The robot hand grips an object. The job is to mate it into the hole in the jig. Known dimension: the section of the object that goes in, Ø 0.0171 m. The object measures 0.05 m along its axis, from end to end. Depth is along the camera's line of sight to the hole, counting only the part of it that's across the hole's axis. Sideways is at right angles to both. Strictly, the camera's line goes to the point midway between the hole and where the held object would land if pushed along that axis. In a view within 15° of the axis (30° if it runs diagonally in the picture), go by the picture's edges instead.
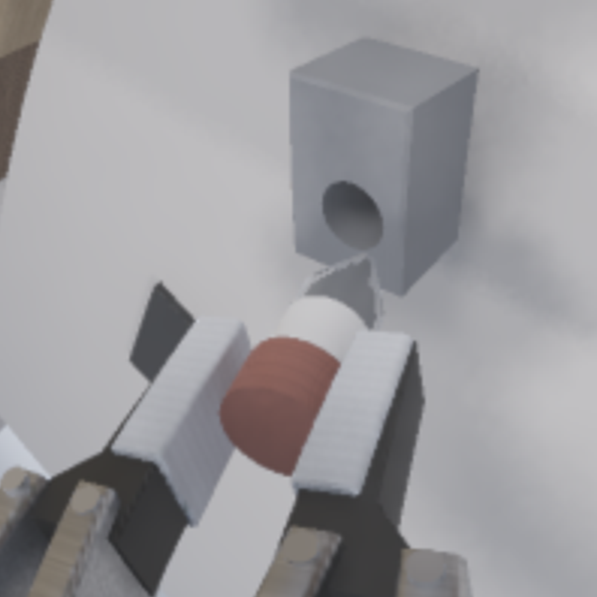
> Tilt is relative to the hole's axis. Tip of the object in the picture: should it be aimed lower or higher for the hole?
lower
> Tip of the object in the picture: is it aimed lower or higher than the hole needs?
higher
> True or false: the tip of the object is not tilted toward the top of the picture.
False
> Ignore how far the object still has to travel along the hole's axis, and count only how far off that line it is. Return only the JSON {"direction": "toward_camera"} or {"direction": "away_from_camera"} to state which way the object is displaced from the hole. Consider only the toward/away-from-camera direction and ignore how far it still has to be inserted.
{"direction": "toward_camera"}
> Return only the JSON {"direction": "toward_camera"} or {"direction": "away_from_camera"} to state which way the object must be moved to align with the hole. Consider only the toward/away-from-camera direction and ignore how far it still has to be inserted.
{"direction": "away_from_camera"}
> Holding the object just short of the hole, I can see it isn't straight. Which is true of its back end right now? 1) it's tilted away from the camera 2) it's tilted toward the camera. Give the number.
2
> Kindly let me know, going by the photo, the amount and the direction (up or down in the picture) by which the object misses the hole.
Down, 9.9 mm
